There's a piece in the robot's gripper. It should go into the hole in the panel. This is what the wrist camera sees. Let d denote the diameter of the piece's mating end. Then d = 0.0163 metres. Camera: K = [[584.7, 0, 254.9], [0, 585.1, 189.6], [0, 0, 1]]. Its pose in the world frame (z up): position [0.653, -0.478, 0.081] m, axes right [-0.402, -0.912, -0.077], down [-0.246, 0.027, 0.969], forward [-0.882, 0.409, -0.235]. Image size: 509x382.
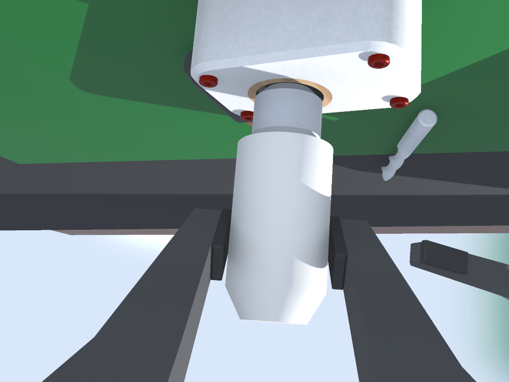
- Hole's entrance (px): (289, 96)
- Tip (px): (289, 92)
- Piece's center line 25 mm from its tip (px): (282, 193)
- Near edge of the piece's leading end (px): (289, 82)
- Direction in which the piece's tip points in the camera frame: [0.08, -0.97, 0.24]
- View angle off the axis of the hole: 67°
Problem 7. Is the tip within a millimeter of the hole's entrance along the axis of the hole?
Yes
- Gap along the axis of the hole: 0.2 mm
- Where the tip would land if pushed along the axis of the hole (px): (289, 92)
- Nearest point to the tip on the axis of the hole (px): (289, 96)
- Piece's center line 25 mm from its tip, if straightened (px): (282, 193)
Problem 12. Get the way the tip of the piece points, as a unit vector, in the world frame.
[0.00, 0.00, -1.00]
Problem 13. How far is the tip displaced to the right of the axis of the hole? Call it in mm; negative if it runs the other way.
-0.2
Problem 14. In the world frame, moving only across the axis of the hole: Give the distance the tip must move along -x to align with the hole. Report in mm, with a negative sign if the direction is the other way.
2.5
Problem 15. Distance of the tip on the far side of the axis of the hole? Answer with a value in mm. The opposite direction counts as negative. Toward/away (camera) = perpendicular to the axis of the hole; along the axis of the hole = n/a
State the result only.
-2.5
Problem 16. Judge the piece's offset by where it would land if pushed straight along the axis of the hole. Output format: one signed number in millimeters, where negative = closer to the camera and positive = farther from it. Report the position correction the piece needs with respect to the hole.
2.5
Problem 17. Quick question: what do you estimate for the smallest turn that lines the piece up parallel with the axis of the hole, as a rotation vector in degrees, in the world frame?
[0, 0, 0]
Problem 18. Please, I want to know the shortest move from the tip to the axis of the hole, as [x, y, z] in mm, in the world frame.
[-2.5, 0.7, 0.0]
